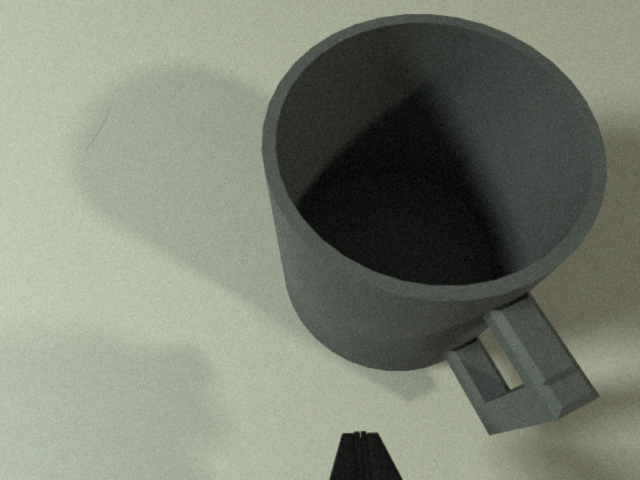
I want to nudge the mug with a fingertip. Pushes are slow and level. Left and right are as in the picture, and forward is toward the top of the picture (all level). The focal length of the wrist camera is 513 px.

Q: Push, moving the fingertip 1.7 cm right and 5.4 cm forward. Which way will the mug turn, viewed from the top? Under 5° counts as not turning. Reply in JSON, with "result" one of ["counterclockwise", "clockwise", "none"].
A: {"result": "none"}

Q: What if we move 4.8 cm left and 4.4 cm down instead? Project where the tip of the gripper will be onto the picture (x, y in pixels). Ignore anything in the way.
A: [206, 453]

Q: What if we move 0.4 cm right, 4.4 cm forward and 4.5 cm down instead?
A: [357, 326]
